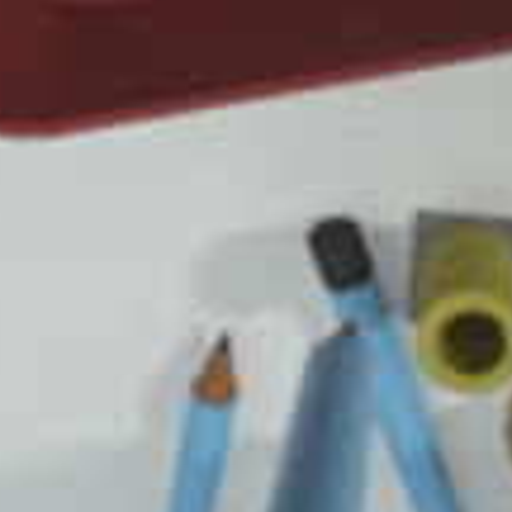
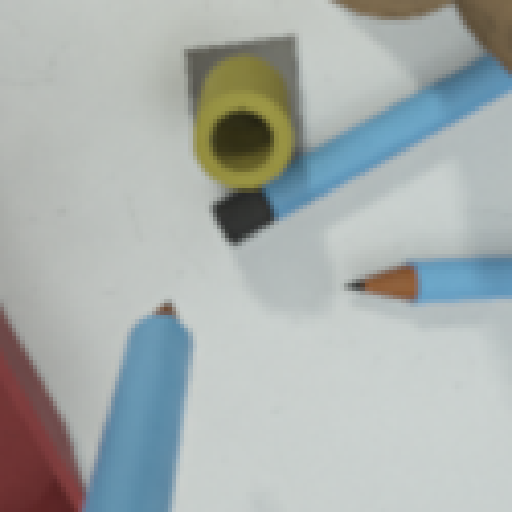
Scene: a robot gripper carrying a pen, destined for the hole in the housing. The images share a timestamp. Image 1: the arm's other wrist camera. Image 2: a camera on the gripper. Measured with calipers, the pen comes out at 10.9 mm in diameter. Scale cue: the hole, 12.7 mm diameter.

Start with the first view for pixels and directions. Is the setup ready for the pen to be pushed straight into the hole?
Not yet. Move the pen 20.0 mm to the right and 14.8 mm further from the camera. Then slide it straight in.
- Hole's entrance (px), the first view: (472, 343)
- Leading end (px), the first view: (350, 323)
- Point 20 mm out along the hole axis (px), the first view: (473, 394)
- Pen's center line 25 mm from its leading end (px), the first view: (336, 397)
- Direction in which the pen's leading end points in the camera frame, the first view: [0.00, -0.28, 0.96]
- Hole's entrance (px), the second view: (242, 141)
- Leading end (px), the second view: (168, 303)
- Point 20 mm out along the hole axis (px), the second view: (240, 171)
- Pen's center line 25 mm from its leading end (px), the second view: (155, 368)
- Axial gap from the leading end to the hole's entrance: 29.3 mm
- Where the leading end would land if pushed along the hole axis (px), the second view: (179, 244)
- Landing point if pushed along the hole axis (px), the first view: (363, 256)
